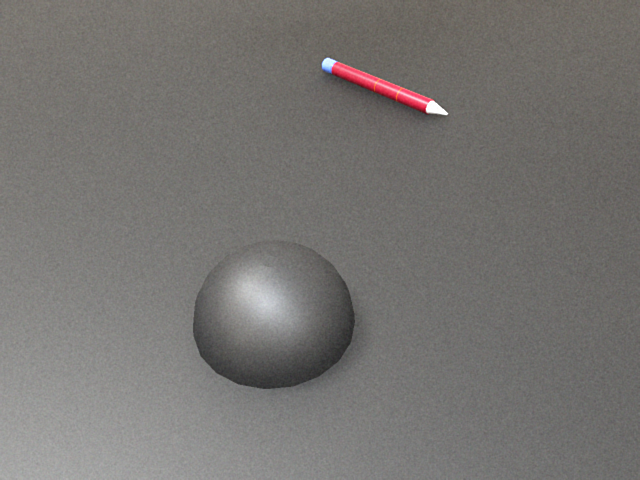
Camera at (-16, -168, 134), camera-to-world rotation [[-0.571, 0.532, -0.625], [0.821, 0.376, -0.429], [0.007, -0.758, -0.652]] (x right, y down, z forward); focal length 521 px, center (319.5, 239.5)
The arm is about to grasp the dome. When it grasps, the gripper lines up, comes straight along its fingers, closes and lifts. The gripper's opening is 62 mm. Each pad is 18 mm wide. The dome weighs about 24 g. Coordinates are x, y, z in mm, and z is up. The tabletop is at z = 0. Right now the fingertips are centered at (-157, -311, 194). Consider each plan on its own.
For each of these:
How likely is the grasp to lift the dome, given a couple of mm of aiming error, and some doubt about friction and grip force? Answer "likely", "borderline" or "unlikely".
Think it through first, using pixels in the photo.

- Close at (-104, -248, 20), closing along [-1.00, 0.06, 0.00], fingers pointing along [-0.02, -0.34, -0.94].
Open fingertips: (190, 333) and (326, 224)
Their height above the table: 20 mm
Way in: clear.
The fingers overlap it by 9 mm from their tips.
They meet a corner or a slope.
That's too steep for friction to hold.
Answer: unlikely

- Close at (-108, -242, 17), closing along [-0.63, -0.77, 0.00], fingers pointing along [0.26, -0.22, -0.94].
Open fingertips: (271, 220) and (318, 355)
Their height above the table: 17 mm
Way in: clear.
The fingers overlap it by 9 mm from their tips.
They meet a corner or a slope.
That's too steep for friction to hold.
Answer: unlikely
